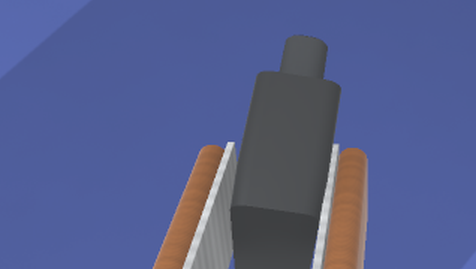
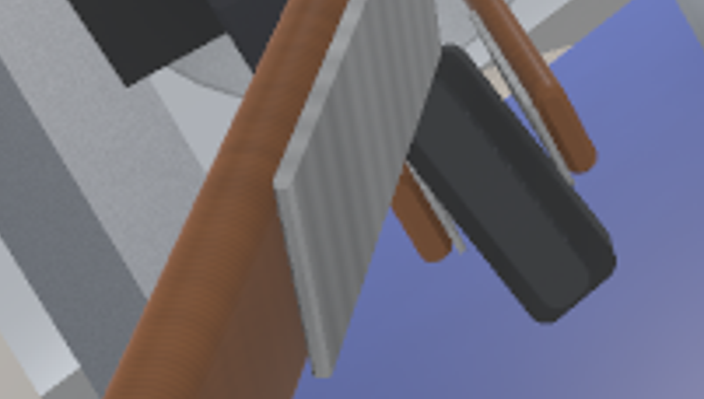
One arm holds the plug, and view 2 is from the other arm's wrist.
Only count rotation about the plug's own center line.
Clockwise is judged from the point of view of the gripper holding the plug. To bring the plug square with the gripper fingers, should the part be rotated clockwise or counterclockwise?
Counterclockwise
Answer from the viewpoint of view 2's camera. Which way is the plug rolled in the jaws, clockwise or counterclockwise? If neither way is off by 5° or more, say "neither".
Counterclockwise
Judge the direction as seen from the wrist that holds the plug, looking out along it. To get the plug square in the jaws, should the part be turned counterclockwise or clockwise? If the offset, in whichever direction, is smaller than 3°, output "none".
Counterclockwise
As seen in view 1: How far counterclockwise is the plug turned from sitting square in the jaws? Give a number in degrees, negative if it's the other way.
-8.7
